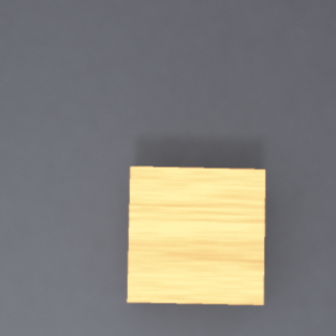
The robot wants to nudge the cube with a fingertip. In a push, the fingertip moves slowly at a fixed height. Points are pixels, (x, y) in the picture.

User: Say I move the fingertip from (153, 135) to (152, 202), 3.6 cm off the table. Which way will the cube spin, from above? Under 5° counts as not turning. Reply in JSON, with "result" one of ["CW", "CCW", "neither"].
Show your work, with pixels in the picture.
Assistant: In the picture, it goes mostly down.
The center of mass is at (193, 238).
The push's line passes left of the center of mass.
Pushing down, left of the center of mass, turns it counterclockwise.
Answer: {"result": "CCW"}
